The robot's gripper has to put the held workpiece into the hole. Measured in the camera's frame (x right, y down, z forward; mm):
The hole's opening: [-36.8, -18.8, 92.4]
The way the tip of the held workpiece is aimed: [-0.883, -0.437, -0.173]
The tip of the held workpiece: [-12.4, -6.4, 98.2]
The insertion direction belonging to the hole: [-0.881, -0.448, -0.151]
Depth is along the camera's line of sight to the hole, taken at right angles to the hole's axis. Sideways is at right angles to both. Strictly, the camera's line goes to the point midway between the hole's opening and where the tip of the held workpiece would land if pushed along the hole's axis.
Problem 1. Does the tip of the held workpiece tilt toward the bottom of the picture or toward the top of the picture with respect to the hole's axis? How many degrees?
1° down
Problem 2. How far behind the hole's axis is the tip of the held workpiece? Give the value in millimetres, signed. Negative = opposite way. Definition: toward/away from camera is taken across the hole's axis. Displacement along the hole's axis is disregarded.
+1.6
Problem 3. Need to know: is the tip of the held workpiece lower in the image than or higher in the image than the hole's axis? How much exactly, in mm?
0.1 mm lower
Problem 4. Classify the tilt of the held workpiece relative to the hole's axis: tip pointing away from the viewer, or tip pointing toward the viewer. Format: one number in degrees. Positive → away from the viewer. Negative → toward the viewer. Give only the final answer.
-1
